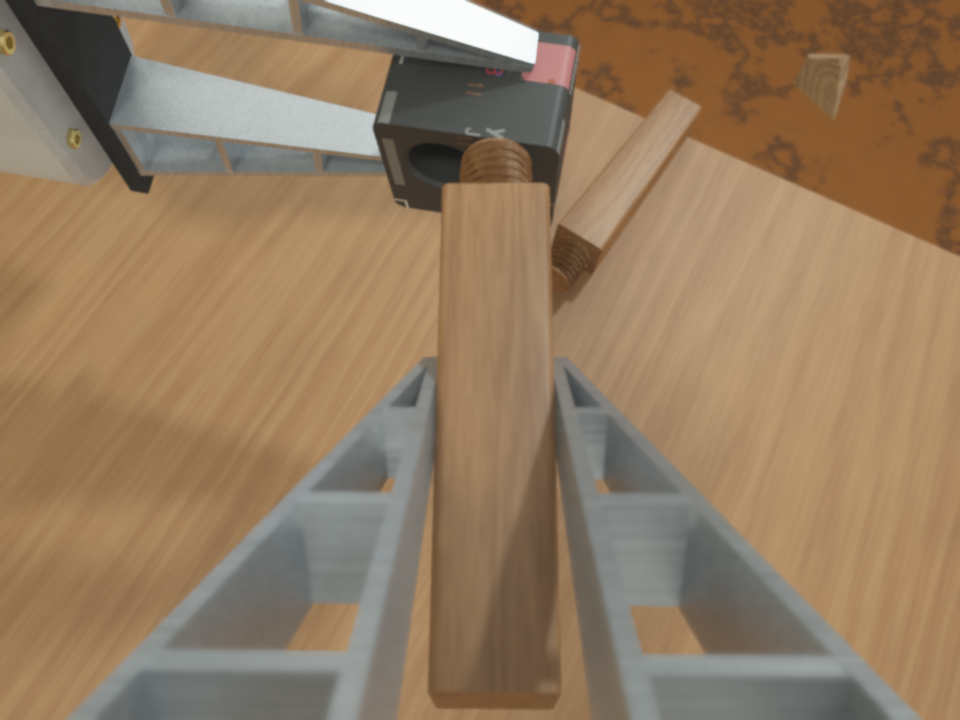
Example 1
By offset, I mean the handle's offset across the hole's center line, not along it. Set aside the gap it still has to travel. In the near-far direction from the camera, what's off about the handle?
It's too near the camera.
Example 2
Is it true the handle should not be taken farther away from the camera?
No
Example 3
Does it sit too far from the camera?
No.
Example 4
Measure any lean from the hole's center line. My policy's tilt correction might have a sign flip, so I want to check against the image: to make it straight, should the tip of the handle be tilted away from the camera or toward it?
The tip should be tilted toward the camera.
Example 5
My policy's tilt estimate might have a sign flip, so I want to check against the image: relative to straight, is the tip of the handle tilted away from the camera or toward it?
The tip is tilted away from the camera.
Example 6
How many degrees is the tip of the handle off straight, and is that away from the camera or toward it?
17°, away from the camera
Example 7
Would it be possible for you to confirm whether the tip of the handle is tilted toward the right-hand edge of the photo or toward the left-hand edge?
It is tilted toward the left-hand edge.
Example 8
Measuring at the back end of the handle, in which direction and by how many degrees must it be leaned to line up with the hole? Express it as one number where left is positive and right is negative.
+8°
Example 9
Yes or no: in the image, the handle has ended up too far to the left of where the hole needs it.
No
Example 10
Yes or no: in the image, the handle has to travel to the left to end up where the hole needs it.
Yes
